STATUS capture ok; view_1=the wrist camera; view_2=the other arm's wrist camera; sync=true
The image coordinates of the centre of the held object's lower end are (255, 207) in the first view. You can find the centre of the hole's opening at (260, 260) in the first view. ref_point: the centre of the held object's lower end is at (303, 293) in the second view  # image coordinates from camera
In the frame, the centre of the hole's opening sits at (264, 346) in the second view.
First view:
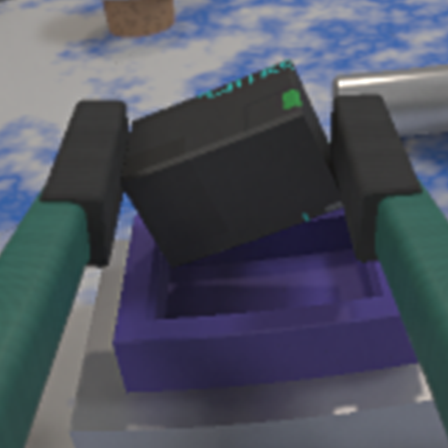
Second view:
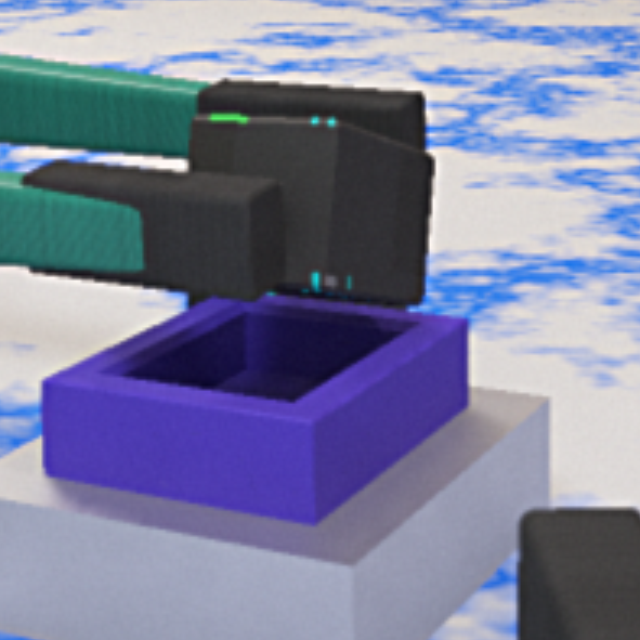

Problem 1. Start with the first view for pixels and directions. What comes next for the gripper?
Swing the held object's top 17° to the right, pivoting on its bottom. Move the held object 0.62 cm toward the viewer. Then push it straight in.
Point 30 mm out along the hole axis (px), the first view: (243, 123)
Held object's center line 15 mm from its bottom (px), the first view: (223, 146)
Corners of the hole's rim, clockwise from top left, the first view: (162, 229), (352, 209), (374, 292), (152, 315)
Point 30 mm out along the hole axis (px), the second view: (261, 132)
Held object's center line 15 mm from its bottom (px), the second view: (313, 184)
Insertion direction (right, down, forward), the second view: [0.02, 0.99, 0.14]
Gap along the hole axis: 0.82 cm
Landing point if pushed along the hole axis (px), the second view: (304, 352)
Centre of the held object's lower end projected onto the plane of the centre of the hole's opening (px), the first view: (260, 241)
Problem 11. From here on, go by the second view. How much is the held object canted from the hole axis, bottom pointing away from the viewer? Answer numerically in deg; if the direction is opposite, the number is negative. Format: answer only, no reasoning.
-16
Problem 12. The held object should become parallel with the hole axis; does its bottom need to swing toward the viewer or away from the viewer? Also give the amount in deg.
Away, 16°
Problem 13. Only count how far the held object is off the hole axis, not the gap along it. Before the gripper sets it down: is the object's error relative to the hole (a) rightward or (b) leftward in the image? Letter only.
a
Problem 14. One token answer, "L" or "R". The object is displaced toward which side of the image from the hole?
R
